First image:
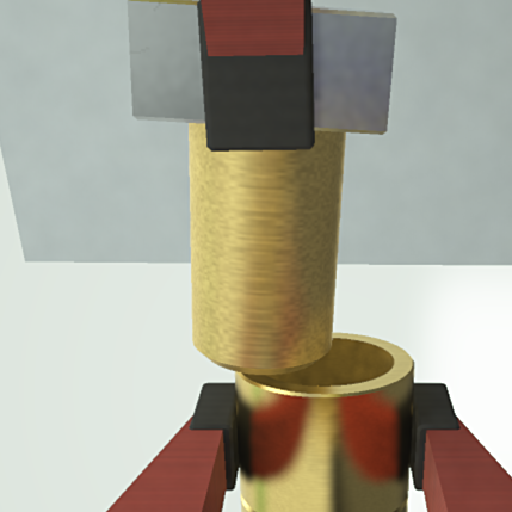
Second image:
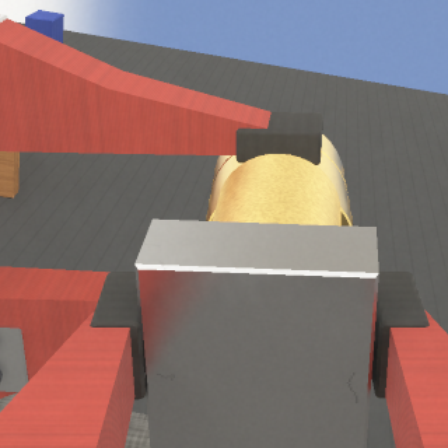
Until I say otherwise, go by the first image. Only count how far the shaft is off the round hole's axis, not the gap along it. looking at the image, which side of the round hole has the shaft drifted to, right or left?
left

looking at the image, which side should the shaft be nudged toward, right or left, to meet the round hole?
right

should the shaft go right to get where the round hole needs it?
yes

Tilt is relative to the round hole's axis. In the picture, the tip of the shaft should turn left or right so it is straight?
right

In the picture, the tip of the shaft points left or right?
left

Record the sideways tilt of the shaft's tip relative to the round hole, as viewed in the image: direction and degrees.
Left, 3°

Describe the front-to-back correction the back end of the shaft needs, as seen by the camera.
Leaning away from the camera

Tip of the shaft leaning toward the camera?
No

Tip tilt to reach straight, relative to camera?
4° toward the camera.
